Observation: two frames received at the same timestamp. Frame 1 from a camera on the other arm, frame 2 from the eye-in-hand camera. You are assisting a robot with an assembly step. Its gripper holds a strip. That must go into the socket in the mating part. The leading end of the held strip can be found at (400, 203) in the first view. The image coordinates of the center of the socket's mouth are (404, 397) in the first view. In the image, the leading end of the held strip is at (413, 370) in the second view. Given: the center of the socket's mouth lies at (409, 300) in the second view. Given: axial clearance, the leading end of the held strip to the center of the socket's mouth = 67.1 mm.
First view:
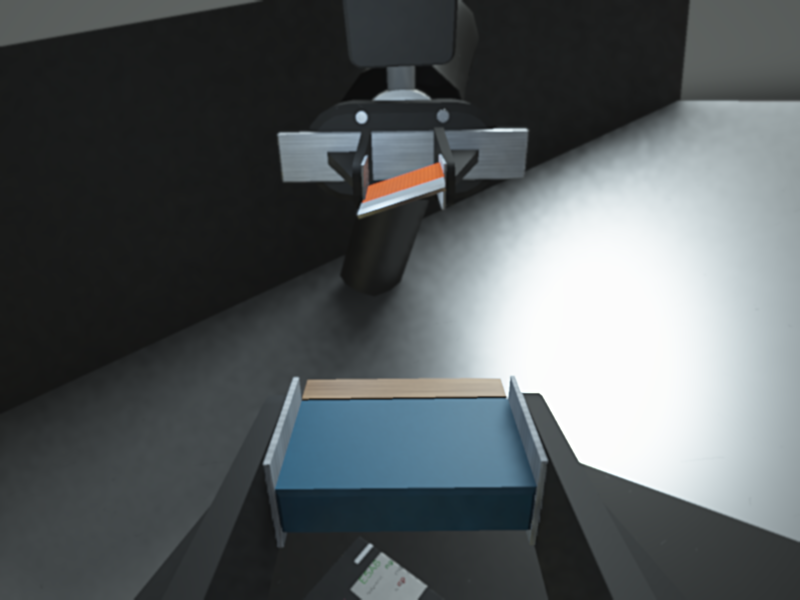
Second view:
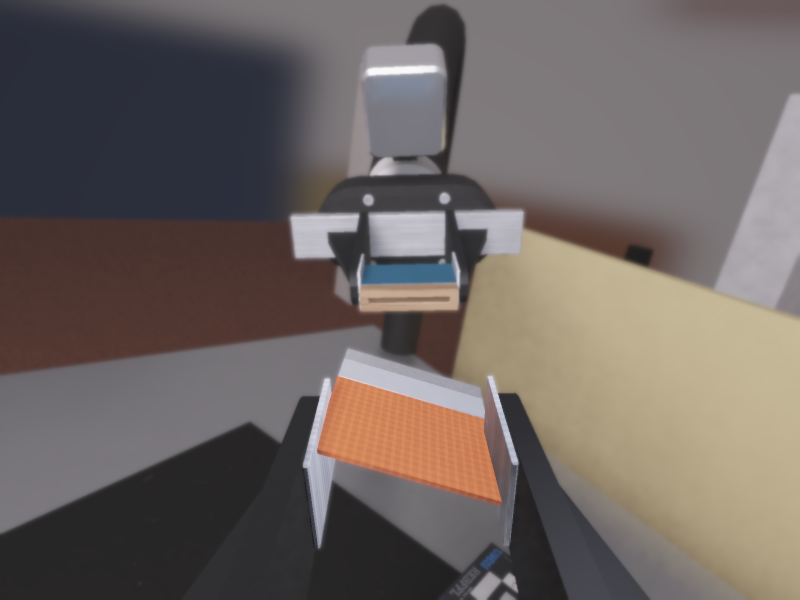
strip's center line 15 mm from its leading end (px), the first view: (403, 187)
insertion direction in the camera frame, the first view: [0.00, 0.42, -0.91]
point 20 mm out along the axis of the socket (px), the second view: (409, 329)
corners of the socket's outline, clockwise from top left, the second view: (368, 298), (449, 297), (449, 302), (368, 303)
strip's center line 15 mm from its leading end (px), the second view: (410, 416)
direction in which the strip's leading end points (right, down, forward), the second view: [0.05, -0.35, 0.94]
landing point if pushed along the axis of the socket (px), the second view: (409, 251)
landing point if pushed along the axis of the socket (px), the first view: (401, 307)
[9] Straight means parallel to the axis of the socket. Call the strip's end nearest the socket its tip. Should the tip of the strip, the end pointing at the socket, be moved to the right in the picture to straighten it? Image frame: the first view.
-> Yes
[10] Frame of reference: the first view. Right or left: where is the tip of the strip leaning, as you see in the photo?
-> left
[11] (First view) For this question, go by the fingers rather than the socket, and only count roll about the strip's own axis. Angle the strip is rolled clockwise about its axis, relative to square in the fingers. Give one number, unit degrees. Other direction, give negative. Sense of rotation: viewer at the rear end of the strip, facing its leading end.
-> +18
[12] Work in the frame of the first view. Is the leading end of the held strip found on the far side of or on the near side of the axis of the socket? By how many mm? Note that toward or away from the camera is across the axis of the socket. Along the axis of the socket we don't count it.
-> near side, 16.9 mm
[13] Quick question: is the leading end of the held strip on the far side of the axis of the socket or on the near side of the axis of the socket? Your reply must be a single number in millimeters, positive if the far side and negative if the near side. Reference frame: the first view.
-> -16.9
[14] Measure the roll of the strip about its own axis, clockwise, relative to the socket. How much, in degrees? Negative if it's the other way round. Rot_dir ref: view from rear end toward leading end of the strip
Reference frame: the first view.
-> +18
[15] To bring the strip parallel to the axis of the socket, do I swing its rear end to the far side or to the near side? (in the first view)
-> far side
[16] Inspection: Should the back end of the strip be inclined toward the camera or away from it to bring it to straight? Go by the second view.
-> The back end should be inclined 5° away from the camera.
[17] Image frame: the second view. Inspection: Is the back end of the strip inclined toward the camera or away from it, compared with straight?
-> The back end is inclined 5° toward the camera.
